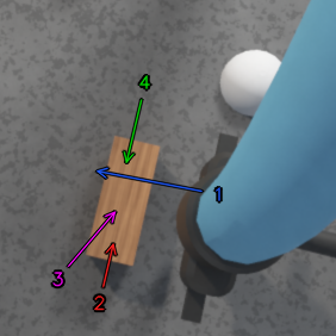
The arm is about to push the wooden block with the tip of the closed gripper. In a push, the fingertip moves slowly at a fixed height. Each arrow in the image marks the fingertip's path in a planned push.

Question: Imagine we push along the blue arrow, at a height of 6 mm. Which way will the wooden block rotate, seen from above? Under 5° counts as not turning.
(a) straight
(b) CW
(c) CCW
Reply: c
